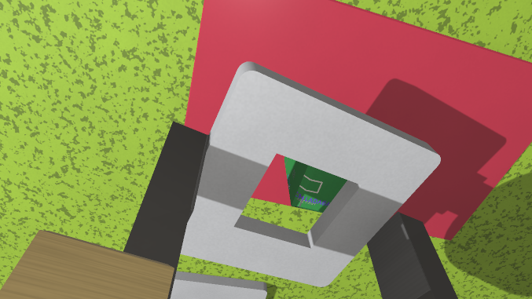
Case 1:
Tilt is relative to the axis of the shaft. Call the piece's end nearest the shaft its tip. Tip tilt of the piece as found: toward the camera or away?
As found, the tip is tilted 4° toward the camera.

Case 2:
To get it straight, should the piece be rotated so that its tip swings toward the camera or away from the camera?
Away from the camera

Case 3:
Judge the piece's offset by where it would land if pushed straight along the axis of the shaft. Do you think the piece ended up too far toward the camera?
Yes

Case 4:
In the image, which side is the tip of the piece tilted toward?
Left

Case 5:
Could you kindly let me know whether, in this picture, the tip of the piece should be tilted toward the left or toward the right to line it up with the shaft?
The tip should be tilted toward the right.

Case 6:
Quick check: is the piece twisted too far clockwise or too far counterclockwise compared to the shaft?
clockwise

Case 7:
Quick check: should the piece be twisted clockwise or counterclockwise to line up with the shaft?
counterclockwise

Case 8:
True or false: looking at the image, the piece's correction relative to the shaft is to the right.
True

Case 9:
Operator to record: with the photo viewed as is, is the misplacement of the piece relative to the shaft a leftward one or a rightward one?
Leftward

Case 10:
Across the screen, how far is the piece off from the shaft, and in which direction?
14.7 mm to the left
